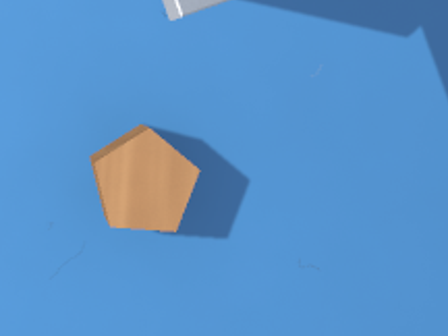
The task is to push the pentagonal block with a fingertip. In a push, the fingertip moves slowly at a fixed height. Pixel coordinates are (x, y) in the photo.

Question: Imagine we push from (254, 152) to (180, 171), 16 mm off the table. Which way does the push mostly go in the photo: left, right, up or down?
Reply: left

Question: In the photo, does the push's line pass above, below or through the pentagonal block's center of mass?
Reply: Through it

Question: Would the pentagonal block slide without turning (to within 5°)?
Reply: Yes.
